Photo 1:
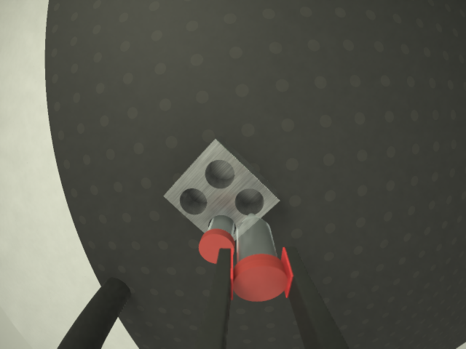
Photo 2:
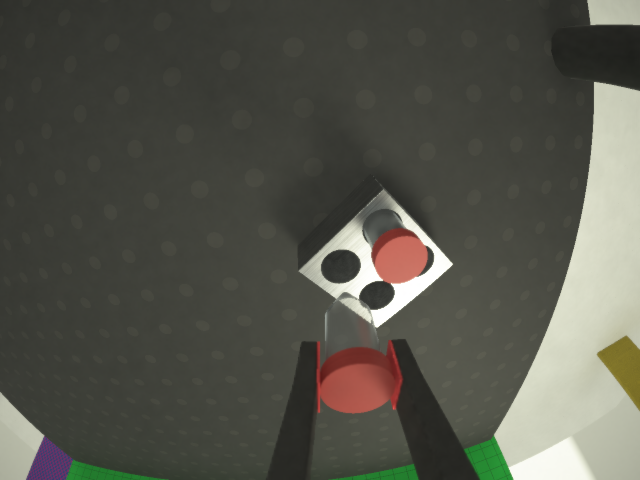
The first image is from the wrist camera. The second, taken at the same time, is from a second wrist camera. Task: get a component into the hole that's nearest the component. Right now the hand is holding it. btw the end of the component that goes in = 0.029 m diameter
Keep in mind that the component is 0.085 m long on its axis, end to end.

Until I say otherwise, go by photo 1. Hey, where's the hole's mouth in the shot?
(249, 202)
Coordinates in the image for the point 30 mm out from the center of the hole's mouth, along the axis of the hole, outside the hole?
(249, 213)
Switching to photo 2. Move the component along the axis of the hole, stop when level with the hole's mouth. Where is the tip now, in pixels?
(338, 267)
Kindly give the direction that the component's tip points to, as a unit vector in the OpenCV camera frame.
[0.00, -0.35, 0.94]
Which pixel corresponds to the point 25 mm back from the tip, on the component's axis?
(348, 317)
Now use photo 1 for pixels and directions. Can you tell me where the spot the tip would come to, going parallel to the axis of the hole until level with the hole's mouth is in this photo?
(251, 202)
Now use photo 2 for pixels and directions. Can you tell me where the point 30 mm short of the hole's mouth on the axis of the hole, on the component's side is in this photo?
(346, 289)
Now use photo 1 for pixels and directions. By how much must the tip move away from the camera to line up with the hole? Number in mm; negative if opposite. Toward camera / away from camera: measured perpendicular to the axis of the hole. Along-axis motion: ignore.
0
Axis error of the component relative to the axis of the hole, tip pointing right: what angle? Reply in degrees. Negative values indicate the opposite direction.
-4
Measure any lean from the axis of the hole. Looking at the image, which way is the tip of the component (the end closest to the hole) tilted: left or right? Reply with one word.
left
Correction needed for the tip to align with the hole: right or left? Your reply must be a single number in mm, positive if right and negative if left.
-2
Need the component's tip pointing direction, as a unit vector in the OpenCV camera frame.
[0.00, -0.35, 0.94]
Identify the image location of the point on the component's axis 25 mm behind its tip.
(253, 231)
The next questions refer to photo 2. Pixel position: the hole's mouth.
(341, 267)
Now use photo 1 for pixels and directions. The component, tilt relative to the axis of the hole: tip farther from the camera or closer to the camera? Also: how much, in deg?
7 degrees closer
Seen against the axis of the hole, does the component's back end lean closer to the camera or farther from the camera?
farther
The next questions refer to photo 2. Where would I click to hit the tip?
(345, 296)
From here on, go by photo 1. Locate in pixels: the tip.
(251, 216)
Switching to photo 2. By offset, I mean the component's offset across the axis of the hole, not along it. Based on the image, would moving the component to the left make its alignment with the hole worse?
Yes
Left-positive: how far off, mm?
2 mm
